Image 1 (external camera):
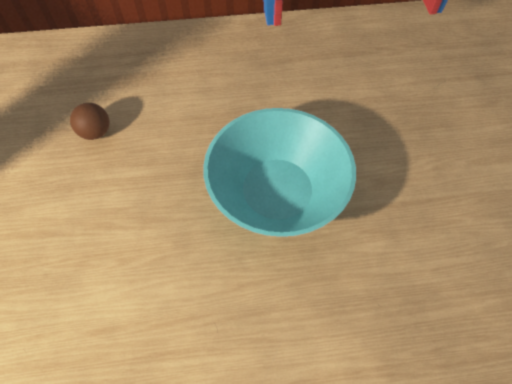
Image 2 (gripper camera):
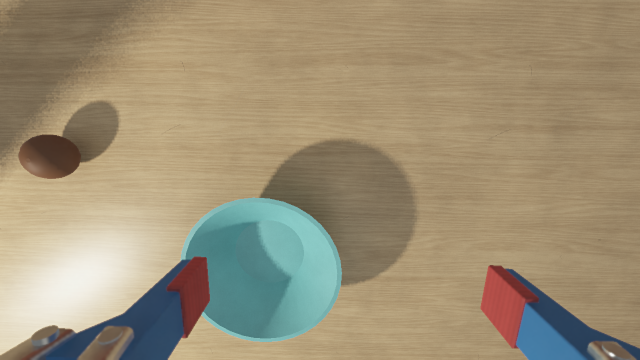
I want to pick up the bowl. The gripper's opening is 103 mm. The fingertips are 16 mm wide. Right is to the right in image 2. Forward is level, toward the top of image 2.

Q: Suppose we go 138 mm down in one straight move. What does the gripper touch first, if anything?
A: The bowl
